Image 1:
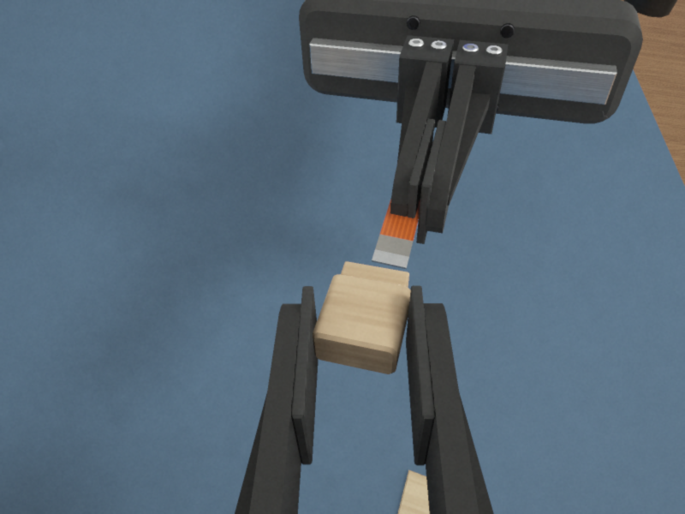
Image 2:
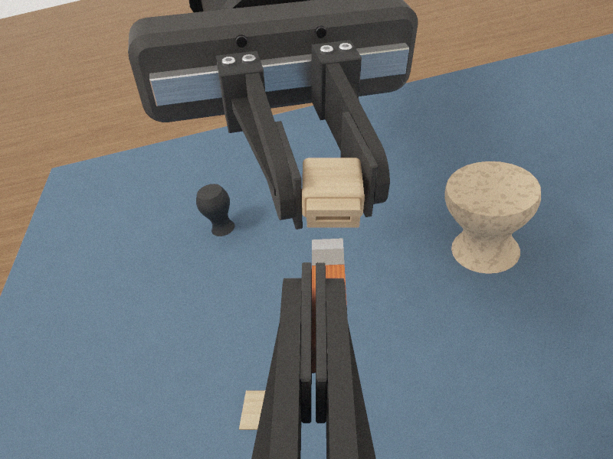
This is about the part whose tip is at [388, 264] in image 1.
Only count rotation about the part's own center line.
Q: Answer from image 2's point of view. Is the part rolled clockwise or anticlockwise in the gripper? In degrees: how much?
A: anticlockwise, 4 degrees

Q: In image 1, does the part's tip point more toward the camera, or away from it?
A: toward
